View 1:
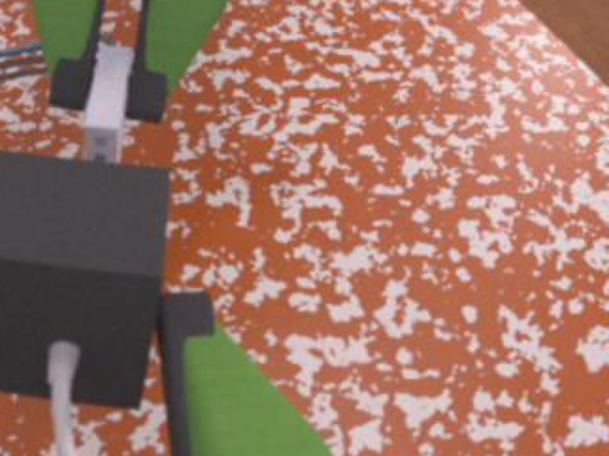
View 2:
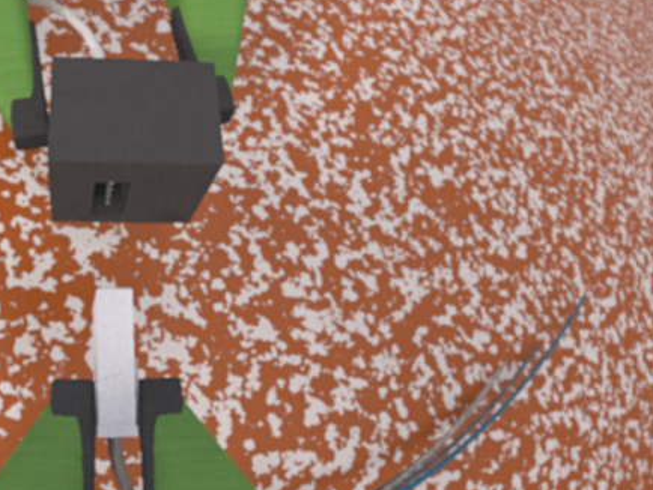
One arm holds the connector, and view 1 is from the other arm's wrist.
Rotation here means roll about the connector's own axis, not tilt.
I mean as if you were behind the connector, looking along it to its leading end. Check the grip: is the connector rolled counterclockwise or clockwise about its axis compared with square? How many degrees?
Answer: clockwise, 4 degrees

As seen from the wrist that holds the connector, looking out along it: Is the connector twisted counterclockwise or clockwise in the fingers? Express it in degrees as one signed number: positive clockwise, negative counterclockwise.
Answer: 4
